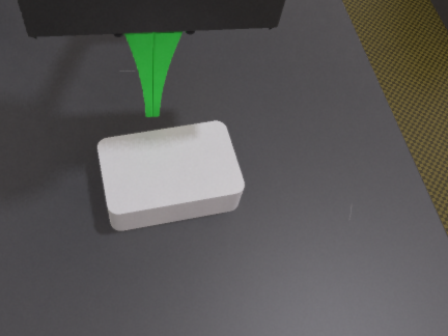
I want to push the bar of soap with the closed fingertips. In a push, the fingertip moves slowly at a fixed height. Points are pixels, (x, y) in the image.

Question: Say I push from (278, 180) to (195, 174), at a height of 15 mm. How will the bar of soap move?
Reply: It slides along with almost no turn.
